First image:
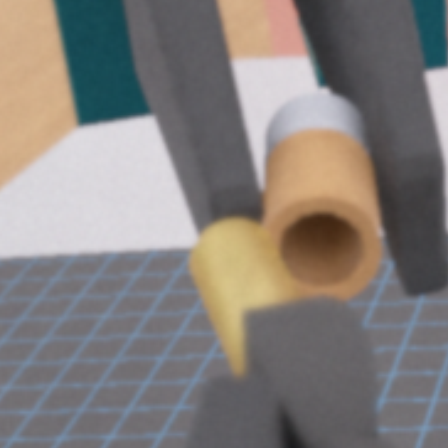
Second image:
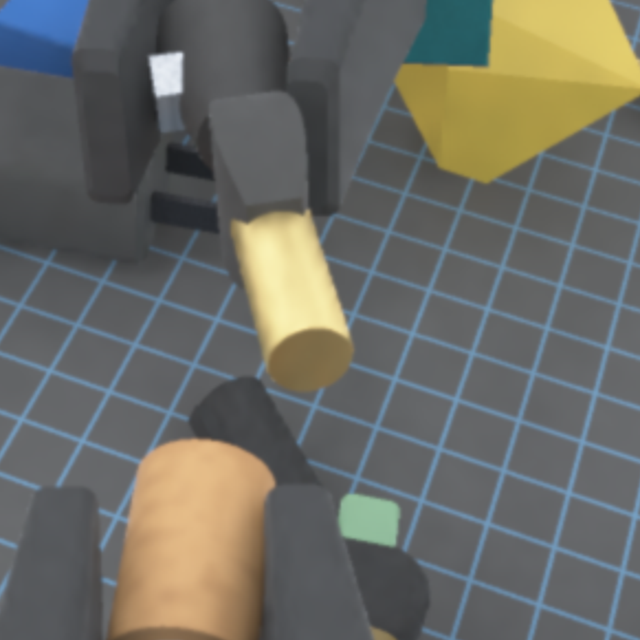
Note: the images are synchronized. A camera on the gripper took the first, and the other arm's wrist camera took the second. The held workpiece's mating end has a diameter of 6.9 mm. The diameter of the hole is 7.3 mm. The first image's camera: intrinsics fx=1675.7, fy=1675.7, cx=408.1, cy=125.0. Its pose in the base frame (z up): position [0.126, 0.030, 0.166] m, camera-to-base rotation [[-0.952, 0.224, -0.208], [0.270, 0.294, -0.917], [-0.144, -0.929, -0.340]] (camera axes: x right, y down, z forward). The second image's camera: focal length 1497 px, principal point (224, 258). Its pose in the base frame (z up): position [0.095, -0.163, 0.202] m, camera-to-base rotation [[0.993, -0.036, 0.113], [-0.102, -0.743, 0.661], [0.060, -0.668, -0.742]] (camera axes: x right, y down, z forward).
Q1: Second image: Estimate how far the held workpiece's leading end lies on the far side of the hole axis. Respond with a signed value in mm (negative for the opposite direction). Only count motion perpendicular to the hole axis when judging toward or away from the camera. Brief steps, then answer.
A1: The second image: tip at (310, 360), hole at (206, 483)
The first image: tip at (230, 254), hole at (321, 251)
Let g be the gap along the axis, d the offset away from the second image's camera, and s the offset to the right in the second image
s ≈ 6.7 mm
In the second image it looks 10.3 mm out along the axis: 0.81 g - 0.59 d + 0.02 s = 10.3
In the first image it looks 0.0 mm out along the axis: 0.45 g + 0.89 d + 0.11 s = 0.0
Solving: g = 8.7 mm, d = -5.2 mm
Final answer: -5.2
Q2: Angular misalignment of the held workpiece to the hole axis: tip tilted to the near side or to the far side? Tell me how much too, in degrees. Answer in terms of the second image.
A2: 7 degrees to the near side
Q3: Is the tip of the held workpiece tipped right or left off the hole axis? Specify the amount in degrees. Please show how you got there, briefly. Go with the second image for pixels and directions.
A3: Tip at (310, 360)
30 mm back along its center line: (246, 141)
If it were straight, that would be at (333, 110)
The difference has a component of 82.9 px left
At about 11.0 px/mm, that's 82.9 / 11.0 = 7.5 mm
Its tail end leans asin(7.5 / 30) = 14° that way, so its tip points right
Final answer: 14 degrees right
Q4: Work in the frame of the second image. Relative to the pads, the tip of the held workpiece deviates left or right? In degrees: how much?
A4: 18 degrees right
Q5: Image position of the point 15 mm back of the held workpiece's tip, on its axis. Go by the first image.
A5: (280, 359)
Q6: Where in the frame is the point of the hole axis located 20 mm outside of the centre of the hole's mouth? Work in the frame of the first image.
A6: (326, 371)
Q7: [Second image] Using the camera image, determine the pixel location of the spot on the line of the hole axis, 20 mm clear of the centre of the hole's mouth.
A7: (234, 291)
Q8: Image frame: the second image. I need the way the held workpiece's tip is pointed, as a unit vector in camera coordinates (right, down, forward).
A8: [0.15, 0.61, -0.77]
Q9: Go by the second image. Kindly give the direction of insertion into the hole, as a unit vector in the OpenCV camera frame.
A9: [-0.11, 0.70, -0.71]
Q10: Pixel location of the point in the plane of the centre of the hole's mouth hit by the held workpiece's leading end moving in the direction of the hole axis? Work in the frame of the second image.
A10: (301, 451)
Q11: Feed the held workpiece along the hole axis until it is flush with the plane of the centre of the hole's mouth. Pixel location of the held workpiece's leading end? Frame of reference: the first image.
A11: (234, 208)
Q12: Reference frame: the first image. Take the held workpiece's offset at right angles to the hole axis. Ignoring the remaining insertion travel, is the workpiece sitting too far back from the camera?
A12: No.
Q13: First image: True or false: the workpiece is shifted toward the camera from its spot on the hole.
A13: True
